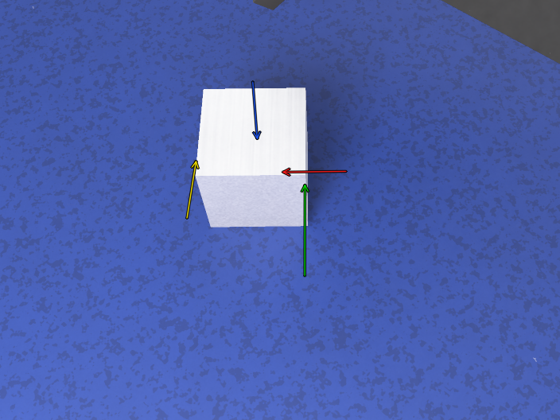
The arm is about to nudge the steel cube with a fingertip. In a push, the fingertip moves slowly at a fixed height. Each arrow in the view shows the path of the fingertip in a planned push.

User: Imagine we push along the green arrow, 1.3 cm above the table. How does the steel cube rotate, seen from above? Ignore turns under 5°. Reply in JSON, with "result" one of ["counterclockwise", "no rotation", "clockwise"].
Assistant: {"result": "counterclockwise"}
